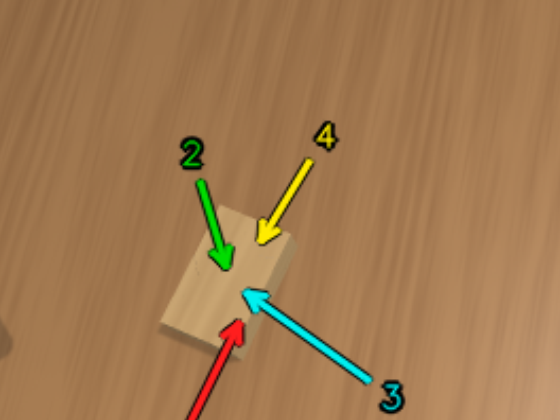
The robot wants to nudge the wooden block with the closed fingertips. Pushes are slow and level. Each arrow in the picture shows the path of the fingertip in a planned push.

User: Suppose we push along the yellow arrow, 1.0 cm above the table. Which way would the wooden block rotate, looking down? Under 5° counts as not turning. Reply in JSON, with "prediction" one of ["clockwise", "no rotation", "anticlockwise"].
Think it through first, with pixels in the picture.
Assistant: The push goes from (309, 161) to (261, 240).
In the picture, it goes mostly down.
The center of mass is at (231, 282).
The push's line passes through the center of mass.
Pushing down, through the center of mass, slides it with almost no turn.
Answer: {"prediction": "no rotation"}
